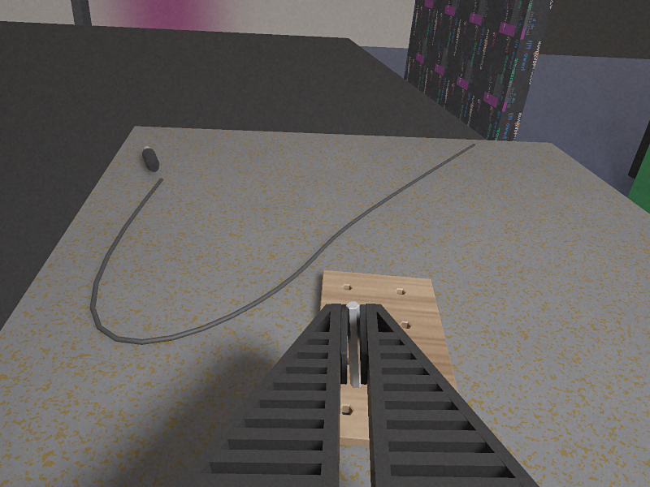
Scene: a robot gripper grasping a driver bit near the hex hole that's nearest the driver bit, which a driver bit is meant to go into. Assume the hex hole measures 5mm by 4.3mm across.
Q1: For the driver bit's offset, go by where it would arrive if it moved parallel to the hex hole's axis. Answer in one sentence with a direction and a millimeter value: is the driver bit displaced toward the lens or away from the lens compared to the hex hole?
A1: It is displaced 6.5 mm toward the lens.

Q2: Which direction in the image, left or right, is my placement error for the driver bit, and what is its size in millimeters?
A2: Right, 2.3 mm

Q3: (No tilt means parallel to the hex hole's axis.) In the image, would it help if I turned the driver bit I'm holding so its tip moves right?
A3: No
